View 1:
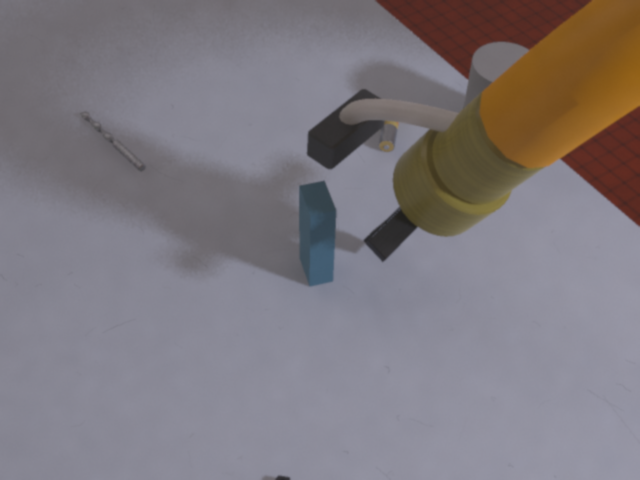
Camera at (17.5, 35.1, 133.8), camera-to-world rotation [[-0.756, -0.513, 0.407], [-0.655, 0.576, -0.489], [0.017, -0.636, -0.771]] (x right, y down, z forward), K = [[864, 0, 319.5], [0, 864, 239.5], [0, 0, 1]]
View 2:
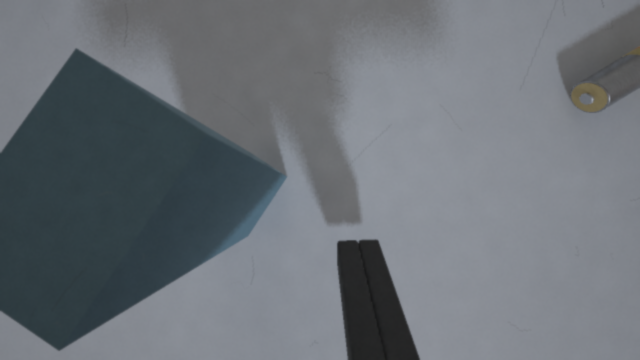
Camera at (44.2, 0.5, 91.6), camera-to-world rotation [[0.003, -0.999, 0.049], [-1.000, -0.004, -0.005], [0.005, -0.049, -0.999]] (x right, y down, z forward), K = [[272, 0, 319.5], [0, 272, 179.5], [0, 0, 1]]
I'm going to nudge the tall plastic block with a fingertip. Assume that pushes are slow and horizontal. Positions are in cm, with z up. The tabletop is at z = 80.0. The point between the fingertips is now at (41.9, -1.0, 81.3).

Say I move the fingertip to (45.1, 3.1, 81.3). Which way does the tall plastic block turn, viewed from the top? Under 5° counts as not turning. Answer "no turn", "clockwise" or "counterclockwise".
counterclockwise

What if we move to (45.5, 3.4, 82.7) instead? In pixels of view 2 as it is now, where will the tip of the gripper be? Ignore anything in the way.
(228, 151)

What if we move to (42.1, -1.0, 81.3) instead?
(357, 249)
